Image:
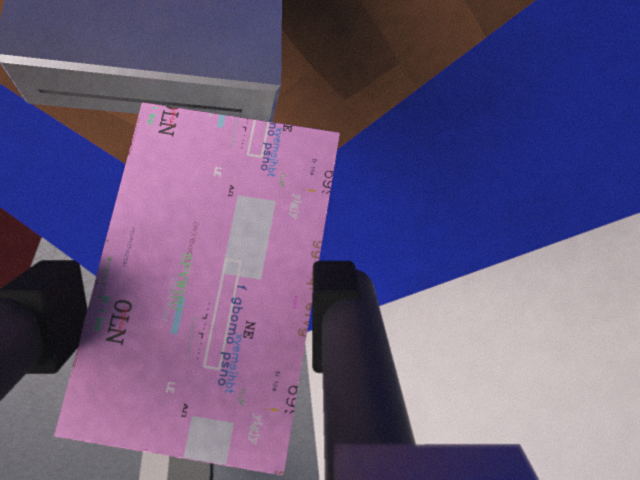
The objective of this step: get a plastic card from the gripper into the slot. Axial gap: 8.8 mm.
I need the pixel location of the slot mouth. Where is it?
[144, 101]

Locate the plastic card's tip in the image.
[240, 117]

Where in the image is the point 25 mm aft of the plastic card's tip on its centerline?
[221, 205]

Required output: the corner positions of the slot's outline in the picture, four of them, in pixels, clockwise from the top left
[39, 89], [240, 109], [240, 112], [42, 93]

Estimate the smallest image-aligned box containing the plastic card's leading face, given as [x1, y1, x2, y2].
[147, 102, 334, 132]

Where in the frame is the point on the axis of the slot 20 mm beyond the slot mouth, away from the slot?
[138, 166]

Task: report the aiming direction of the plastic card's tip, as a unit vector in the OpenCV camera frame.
[0.16, -0.96, 0.21]

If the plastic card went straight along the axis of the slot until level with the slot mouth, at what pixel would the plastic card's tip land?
[241, 89]

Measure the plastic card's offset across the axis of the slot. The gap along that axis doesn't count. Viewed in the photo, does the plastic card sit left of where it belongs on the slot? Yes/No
No

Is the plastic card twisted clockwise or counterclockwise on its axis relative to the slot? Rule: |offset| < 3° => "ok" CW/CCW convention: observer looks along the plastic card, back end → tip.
Counterclockwise

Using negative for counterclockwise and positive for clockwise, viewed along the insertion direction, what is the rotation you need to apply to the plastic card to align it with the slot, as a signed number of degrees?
+11°

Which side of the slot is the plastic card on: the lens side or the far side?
the lens side

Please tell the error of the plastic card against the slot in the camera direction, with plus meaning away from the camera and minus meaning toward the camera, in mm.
-13 mm

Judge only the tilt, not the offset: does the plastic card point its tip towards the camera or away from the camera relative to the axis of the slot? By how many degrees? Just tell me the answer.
6° towards

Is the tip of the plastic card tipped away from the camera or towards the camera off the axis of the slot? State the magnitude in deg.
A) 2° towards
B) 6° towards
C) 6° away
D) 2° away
B

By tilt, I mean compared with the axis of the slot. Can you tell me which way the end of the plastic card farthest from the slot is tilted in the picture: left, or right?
Left

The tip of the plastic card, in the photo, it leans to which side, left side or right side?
right

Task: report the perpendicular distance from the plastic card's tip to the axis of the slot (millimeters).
29
